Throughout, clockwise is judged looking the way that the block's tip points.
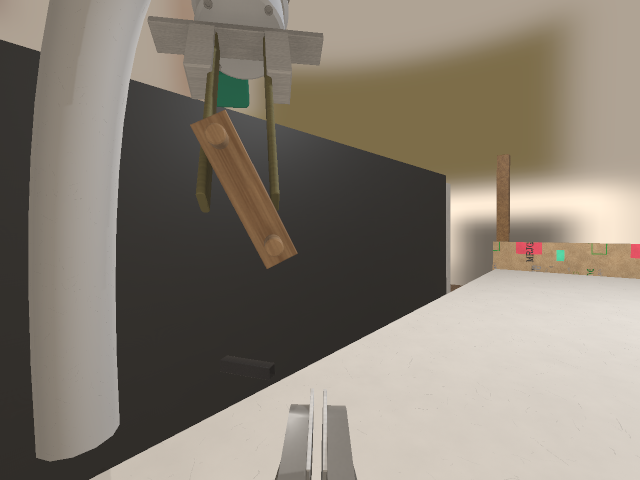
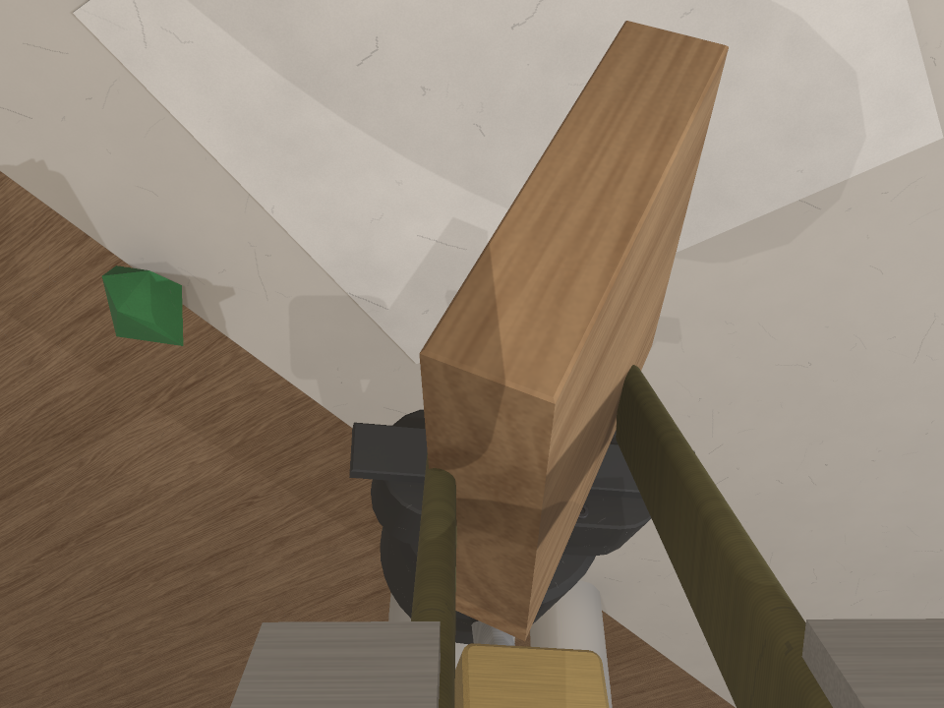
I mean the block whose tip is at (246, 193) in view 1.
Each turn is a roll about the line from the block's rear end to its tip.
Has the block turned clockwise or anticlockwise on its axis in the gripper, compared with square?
Clockwise
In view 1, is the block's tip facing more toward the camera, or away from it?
Toward
